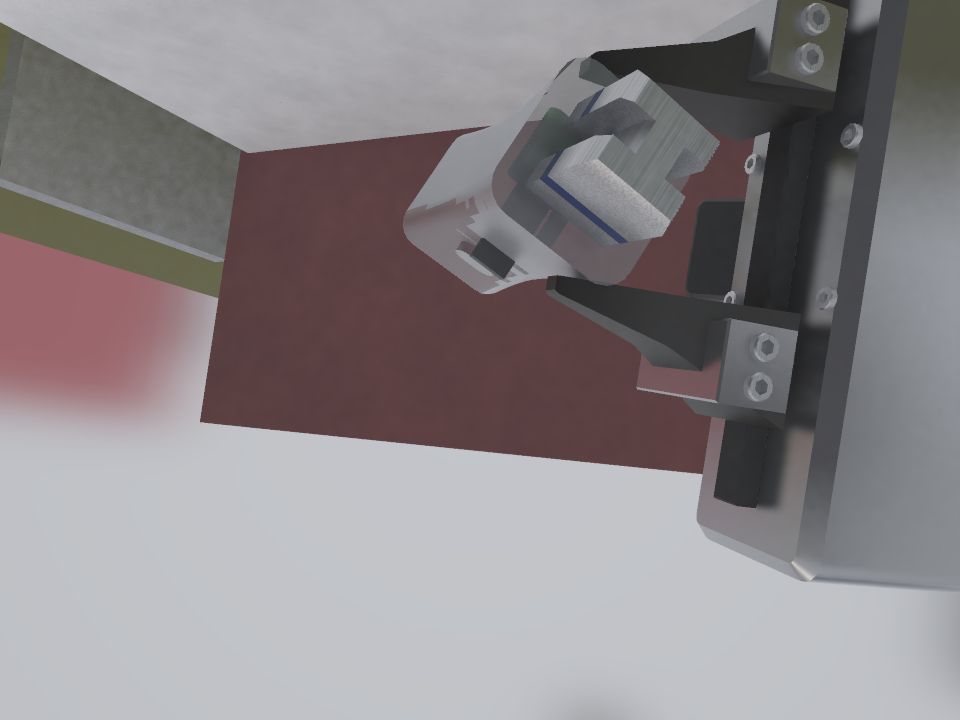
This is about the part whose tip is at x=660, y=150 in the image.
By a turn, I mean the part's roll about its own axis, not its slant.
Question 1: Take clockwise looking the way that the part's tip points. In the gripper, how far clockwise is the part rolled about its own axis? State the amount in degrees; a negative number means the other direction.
-25.2
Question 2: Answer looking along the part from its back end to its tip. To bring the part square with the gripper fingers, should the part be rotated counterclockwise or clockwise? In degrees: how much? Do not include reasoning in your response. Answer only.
25.2 deg clockwise
